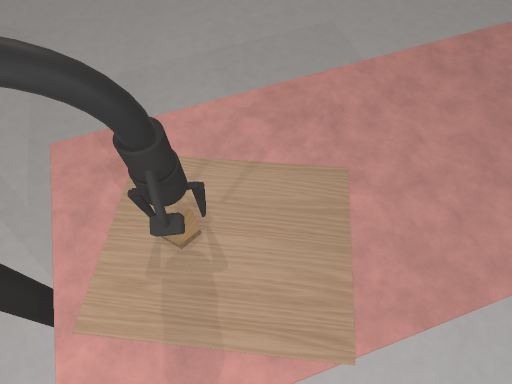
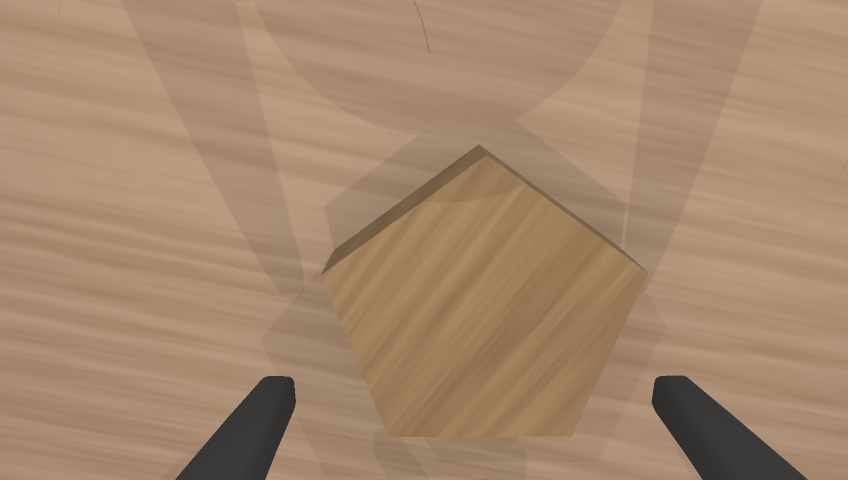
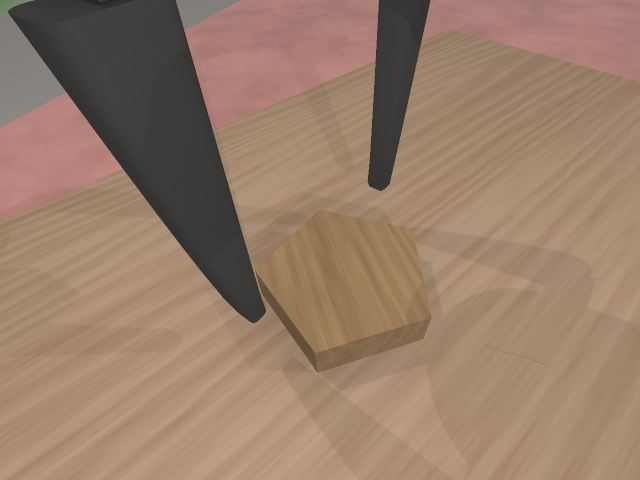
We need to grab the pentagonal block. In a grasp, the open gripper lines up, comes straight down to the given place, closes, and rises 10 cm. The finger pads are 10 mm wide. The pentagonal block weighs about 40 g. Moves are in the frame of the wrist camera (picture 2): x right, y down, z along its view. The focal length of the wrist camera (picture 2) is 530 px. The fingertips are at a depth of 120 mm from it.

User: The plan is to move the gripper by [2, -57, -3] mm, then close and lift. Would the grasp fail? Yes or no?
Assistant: Yes

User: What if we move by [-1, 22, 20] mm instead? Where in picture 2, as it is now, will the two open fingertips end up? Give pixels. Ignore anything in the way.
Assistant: [311, 452] and [617, 452]

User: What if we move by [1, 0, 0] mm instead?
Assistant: [300, 391] and [658, 391]

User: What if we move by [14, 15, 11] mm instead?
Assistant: [361, 438] and [688, 438]

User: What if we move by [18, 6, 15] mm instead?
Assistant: [379, 397] and [697, 397]

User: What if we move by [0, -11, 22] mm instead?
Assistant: [315, 327] and [617, 326]
